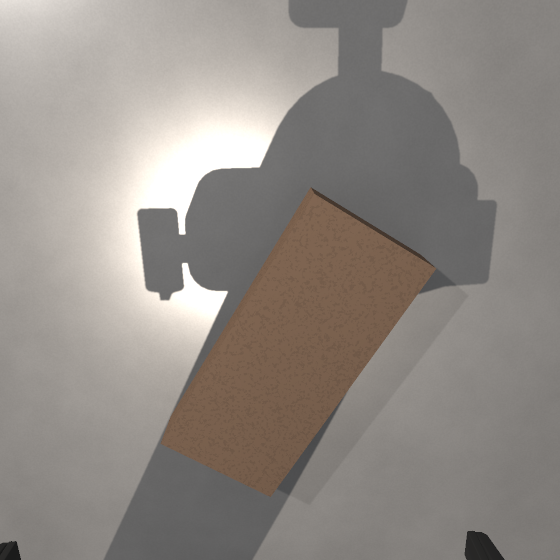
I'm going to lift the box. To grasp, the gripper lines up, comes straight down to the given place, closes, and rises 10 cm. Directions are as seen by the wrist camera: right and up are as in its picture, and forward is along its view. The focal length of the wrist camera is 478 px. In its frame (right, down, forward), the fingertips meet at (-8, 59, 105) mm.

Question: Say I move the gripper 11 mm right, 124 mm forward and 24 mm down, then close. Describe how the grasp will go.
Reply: It slips out as the fingers close.

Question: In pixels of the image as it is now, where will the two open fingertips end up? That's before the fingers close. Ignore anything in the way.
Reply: (184, 454) and (388, 450)

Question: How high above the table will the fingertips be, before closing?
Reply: 3 mm

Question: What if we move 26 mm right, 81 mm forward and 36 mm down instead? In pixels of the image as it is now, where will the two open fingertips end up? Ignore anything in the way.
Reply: (199, 525) and (450, 519)
